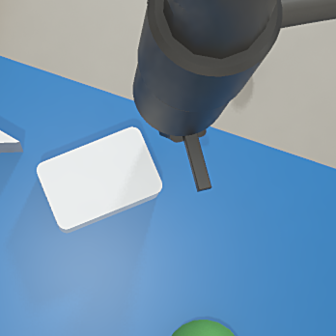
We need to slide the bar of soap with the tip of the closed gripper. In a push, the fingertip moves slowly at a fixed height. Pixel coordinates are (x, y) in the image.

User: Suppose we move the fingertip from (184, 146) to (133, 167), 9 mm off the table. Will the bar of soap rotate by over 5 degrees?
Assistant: No
